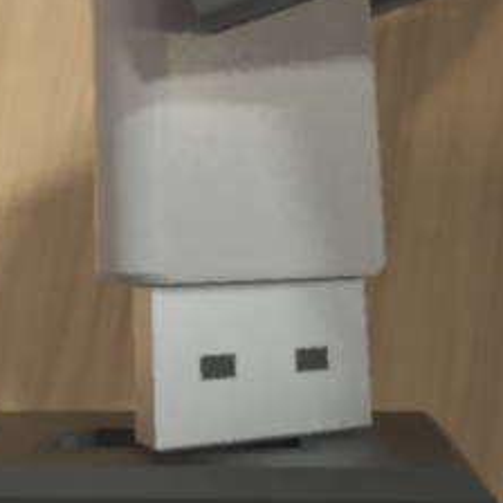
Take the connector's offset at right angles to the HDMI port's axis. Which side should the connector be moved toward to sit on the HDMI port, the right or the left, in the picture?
left
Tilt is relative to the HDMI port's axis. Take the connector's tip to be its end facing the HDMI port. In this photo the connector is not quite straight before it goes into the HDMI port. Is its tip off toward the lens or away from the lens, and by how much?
Toward the lens, 2°
